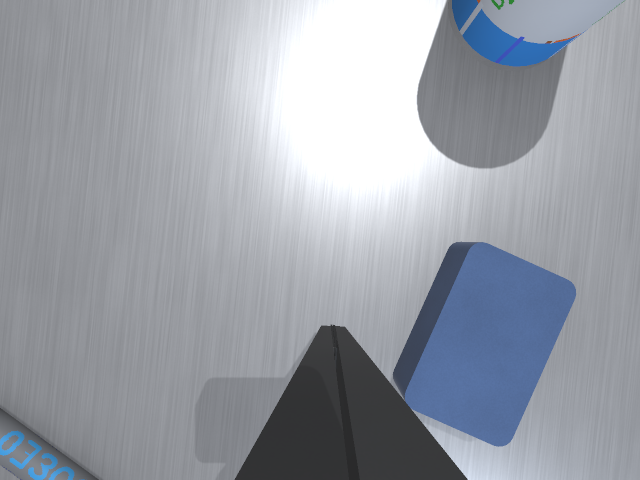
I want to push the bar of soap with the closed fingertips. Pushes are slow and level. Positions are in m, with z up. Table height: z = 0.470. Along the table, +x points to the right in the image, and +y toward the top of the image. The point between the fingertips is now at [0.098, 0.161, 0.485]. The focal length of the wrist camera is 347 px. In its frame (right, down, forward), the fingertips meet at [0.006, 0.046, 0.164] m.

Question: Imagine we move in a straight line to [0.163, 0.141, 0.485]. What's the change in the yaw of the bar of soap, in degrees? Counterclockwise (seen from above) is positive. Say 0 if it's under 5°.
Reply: 35

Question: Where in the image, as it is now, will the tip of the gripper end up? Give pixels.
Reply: [468, 377]

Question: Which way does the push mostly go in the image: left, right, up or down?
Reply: right

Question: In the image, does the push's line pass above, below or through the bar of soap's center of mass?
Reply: Below it

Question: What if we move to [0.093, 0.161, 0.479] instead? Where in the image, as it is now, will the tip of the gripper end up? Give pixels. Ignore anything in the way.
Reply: [320, 333]
